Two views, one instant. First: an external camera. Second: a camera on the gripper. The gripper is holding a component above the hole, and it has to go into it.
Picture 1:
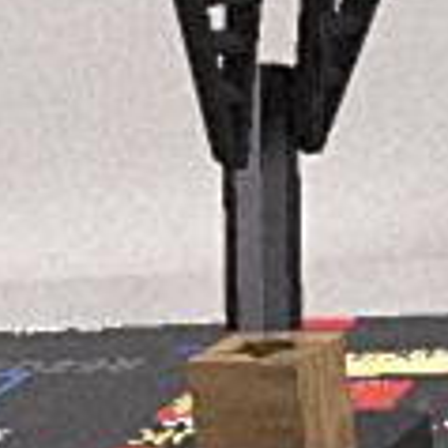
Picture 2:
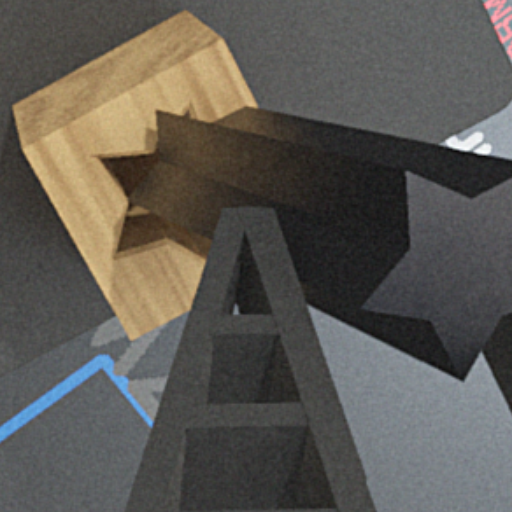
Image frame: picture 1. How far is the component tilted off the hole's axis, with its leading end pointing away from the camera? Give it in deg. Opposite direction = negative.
-11

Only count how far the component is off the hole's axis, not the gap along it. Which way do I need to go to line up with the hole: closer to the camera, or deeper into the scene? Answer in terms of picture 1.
Closer to the camera.

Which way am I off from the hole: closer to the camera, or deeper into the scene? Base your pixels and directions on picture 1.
Deeper into the scene.

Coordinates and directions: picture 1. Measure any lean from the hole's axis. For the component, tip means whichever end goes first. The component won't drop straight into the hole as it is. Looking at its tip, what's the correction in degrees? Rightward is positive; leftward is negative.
+5°
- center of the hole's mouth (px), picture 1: [265, 347]
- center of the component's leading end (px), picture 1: [263, 330]
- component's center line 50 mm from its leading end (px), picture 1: [259, 101]
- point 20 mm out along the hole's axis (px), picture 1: [255, 256]
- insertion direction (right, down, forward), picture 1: [0.12, 0.98, 0.18]
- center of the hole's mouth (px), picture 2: [175, 194]
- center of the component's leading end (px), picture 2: [200, 172]
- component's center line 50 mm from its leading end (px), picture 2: [417, 247]
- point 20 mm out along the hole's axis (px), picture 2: [204, 241]
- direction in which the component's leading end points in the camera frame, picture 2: [-0.21, -0.18, 0.96]
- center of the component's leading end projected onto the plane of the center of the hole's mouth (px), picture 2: [196, 167]
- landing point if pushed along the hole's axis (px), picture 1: [265, 343]
